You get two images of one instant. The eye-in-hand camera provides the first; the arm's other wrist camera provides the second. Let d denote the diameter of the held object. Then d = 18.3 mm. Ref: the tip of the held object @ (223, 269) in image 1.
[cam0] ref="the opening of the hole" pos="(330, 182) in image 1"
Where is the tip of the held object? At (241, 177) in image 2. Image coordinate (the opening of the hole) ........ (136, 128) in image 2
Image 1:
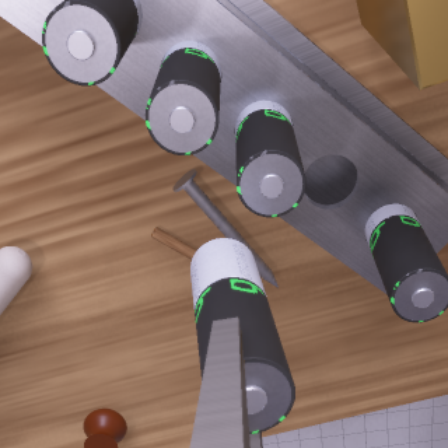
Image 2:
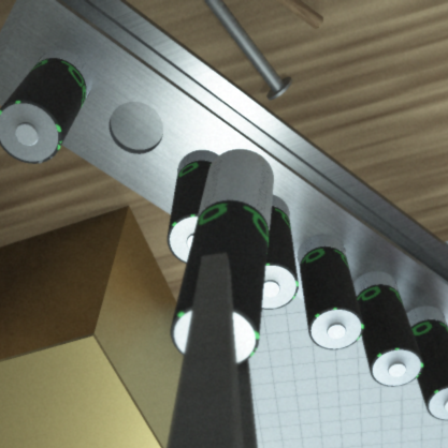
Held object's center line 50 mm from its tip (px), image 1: (242, 359)
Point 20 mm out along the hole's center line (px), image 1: (338, 206)
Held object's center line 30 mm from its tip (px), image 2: (230, 239)
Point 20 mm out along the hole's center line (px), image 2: (128, 151)
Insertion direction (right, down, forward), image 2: [0.01, -0.60, 0.80]
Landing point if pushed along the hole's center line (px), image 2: (239, 112)
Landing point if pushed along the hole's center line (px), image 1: (224, 199)
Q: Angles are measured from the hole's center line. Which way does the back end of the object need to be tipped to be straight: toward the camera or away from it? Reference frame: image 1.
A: The back end needs to be tipped away from the camera.
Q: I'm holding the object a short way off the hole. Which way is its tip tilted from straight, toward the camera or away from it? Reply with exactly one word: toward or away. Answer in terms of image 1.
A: away
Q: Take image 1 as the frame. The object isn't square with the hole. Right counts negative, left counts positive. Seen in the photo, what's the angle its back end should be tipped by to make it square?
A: 5.9°
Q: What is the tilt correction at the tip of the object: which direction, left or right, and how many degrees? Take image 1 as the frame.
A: Right, 5.9°
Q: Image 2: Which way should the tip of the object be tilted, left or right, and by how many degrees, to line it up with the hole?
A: Left, 4.3 degrees
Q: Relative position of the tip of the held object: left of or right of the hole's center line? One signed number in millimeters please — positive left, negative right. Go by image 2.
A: -33.9
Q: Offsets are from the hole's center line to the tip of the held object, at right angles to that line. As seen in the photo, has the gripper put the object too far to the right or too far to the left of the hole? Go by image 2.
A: It has put it too far to the right.
